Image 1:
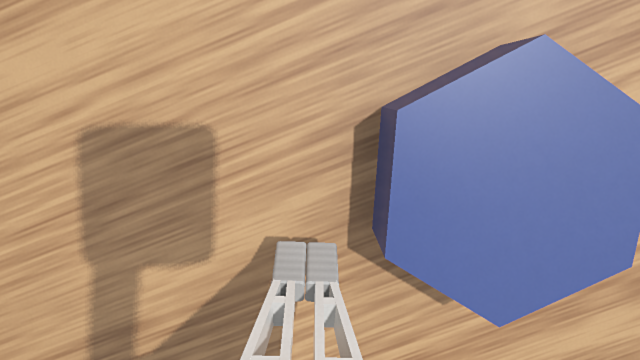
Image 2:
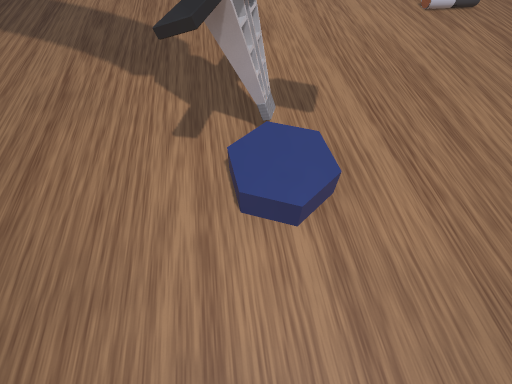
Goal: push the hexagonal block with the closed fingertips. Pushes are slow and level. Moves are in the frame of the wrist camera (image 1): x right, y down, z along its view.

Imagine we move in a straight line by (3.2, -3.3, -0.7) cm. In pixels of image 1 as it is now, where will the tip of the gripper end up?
(422, 136)

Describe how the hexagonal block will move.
It slides, and turns clockwise by about 15° (seen from above).

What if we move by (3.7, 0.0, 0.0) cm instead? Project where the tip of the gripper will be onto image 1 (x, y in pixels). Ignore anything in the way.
(433, 250)
